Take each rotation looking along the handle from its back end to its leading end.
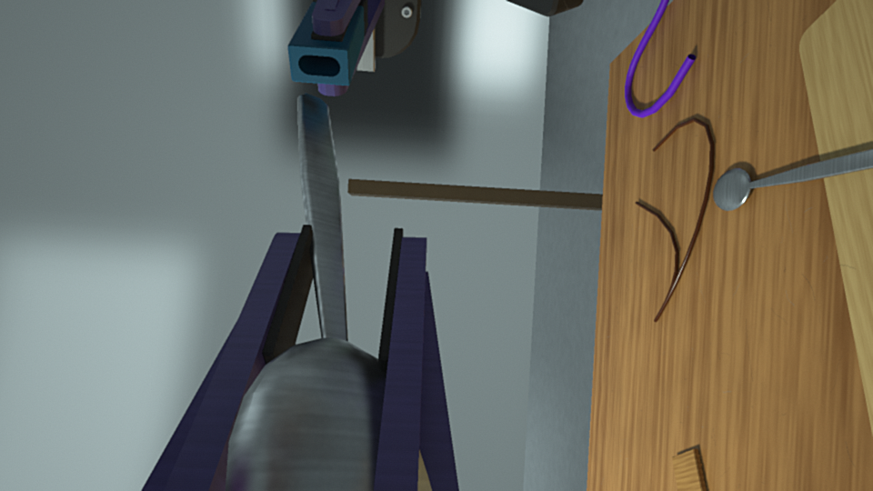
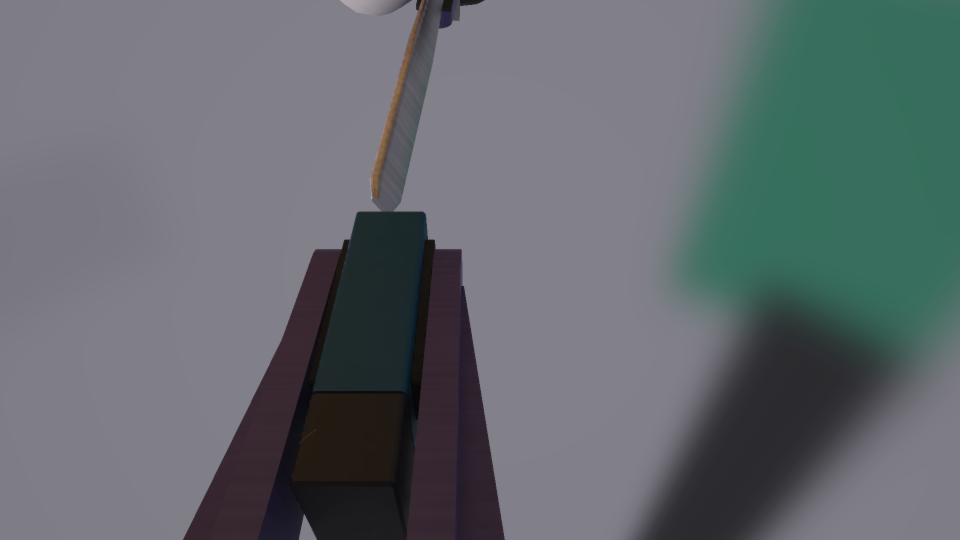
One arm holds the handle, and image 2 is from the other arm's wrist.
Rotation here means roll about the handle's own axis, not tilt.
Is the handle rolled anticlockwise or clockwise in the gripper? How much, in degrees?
Clockwise, 25.8°
